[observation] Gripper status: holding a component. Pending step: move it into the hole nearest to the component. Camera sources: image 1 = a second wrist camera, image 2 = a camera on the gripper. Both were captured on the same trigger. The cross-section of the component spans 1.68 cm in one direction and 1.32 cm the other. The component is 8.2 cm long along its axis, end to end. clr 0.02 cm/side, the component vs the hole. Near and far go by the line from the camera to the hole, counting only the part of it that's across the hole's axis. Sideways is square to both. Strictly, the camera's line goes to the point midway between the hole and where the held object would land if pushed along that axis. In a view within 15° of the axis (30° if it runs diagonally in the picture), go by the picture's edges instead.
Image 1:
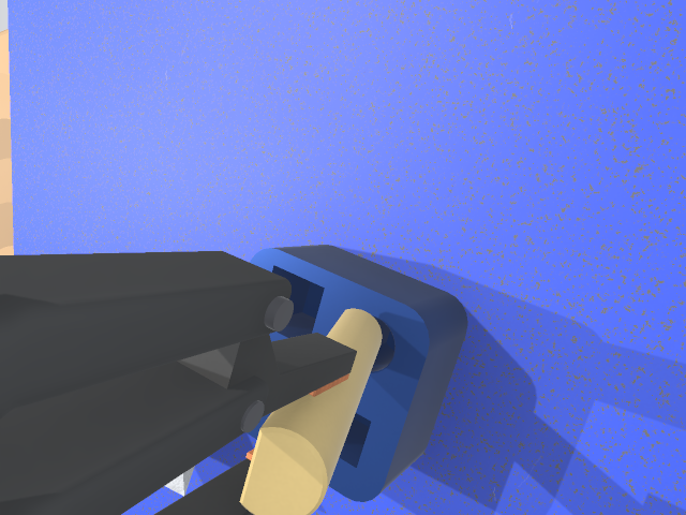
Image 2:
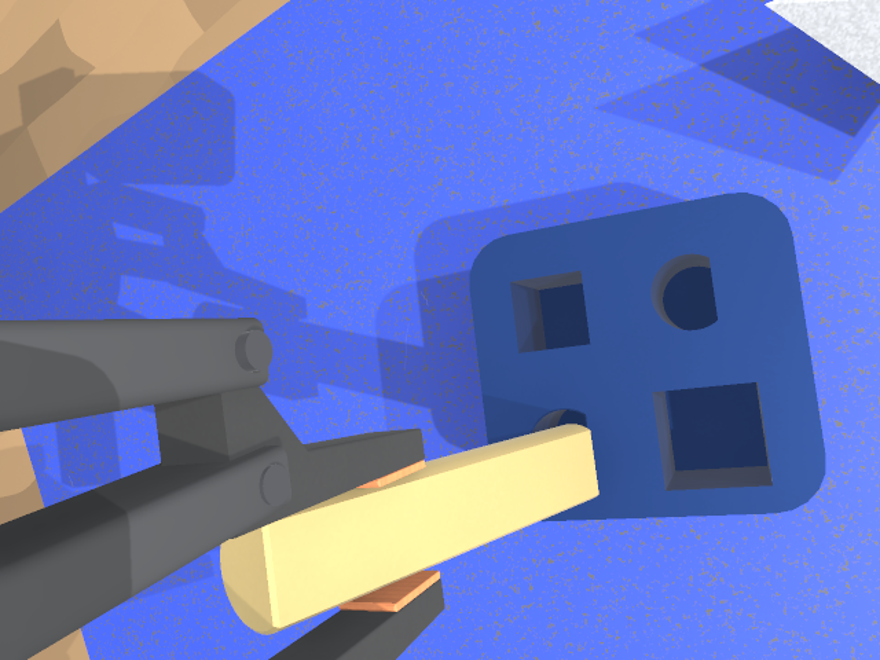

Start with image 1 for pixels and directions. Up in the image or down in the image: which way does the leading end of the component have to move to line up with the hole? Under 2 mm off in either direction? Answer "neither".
Down

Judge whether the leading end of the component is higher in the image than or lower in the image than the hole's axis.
Higher

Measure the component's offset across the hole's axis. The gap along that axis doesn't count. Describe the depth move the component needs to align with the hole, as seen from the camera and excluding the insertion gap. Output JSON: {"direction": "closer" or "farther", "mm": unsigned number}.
{"direction": "closer", "mm": 0.7}

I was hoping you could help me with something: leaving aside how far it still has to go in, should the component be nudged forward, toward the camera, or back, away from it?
forward

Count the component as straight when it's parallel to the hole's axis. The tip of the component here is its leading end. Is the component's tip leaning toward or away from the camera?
It's leaning away from the camera.

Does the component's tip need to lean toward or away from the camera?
It needs to lean toward the camera.
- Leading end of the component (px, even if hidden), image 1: [354, 335]
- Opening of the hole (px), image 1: [368, 344]
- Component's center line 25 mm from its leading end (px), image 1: [339, 362]
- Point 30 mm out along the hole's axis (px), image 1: [315, 365]
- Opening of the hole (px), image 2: [566, 447]
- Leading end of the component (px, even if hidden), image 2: [577, 461]
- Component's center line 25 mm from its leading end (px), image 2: [507, 485]
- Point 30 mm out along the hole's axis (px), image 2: [530, 468]
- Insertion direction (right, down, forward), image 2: [0.38, 0.02, 0.93]
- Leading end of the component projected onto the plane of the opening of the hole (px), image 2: [581, 458]
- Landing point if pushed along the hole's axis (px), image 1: [362, 332]

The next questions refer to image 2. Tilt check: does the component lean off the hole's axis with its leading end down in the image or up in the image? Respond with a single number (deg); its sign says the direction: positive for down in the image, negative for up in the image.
-3.8

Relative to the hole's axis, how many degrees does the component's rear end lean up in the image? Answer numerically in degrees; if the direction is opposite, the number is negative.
-3.8
